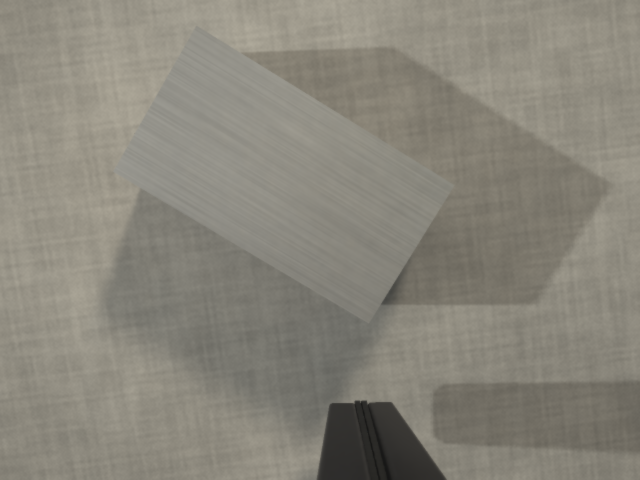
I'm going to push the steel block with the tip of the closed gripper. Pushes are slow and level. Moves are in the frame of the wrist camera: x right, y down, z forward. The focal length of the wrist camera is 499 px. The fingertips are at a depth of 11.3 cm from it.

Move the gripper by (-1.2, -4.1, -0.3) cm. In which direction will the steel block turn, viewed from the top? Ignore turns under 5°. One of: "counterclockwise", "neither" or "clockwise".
counterclockwise

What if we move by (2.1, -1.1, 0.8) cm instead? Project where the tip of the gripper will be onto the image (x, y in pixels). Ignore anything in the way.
(443, 374)

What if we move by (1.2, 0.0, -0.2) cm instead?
(414, 435)

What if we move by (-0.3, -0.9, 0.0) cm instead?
(349, 391)
